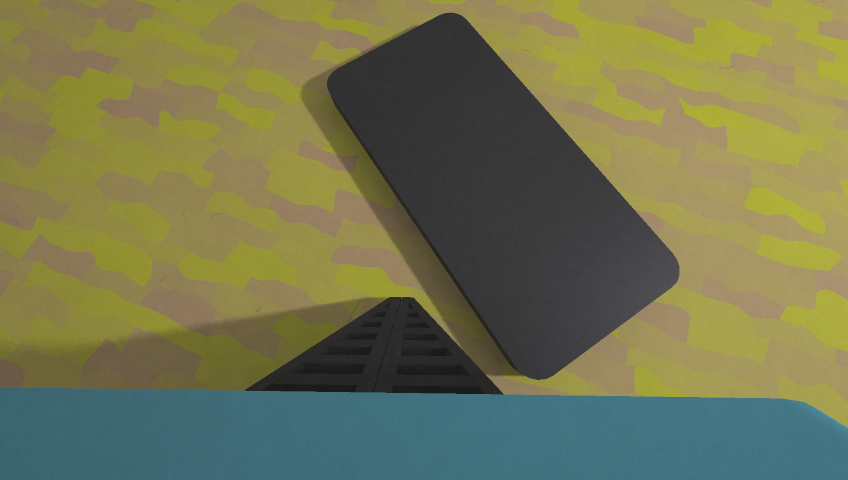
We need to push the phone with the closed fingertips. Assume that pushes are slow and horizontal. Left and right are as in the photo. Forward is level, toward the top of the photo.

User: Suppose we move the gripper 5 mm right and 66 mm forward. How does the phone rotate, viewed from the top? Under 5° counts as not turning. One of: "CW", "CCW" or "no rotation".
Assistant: CW

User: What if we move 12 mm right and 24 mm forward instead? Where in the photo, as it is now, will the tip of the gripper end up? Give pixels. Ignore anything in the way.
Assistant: [432, 242]
